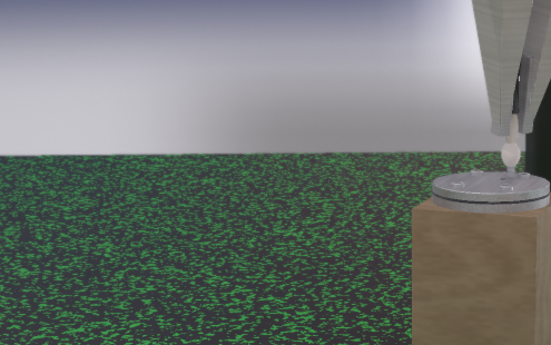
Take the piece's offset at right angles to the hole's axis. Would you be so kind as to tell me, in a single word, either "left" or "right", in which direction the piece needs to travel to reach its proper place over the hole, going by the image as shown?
left
